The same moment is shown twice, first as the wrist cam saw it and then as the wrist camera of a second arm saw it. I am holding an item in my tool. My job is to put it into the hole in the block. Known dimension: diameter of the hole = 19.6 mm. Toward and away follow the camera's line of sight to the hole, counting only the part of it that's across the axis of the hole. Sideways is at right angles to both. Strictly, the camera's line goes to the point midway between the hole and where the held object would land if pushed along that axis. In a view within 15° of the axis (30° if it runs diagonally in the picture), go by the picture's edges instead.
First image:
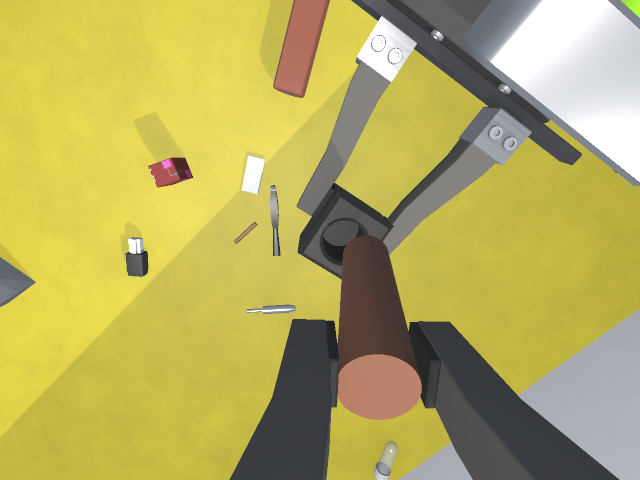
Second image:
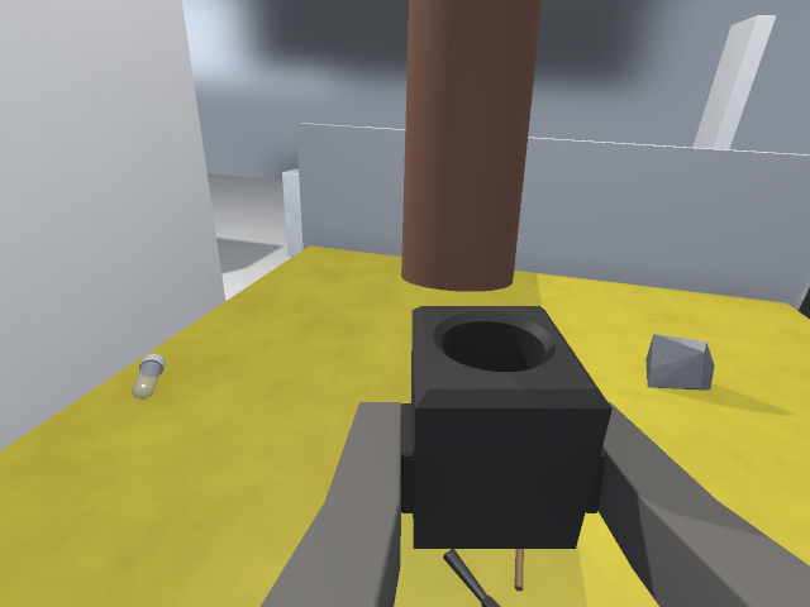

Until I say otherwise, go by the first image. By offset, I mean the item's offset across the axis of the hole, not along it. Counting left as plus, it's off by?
-6.0 mm

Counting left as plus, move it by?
6.0 mm
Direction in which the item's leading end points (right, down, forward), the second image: [-0.03, 0.96, 0.28]
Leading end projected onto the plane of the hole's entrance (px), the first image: (361, 247)
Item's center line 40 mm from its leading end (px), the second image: (474, 9)
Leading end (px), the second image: (456, 277)

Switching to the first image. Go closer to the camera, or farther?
Closer.
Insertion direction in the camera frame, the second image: [0.00, 0.91, 0.43]
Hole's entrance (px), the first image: (344, 242)

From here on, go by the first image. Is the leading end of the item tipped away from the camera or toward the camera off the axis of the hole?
Toward

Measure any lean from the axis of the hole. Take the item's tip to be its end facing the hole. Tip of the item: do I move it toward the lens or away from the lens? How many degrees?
Away from the lens, 4°
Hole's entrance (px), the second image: (493, 337)

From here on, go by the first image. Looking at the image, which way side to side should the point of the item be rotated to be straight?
Left

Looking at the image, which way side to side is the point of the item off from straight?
Right
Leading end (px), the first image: (365, 256)
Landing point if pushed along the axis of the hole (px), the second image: (452, 343)
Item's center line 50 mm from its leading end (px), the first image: (372, 331)
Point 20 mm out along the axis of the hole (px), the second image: (503, 235)
